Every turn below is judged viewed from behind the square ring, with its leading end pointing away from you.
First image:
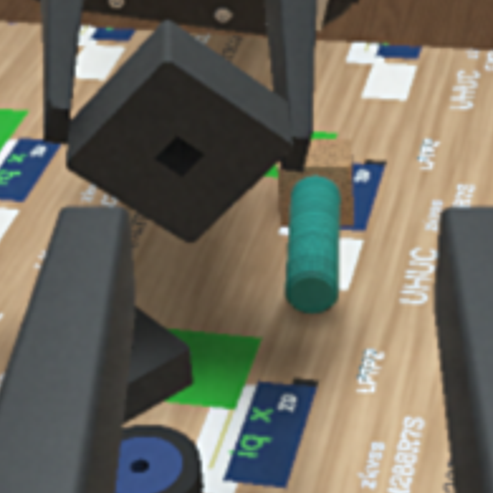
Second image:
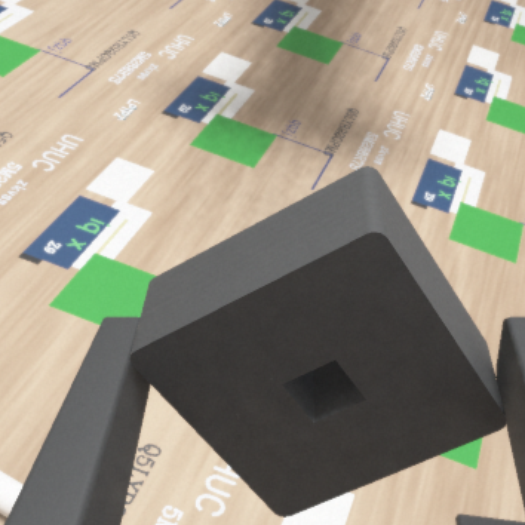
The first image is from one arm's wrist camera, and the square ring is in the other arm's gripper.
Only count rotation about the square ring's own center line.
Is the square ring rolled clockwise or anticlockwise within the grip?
Anticlockwise

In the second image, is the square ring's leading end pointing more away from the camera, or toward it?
Away
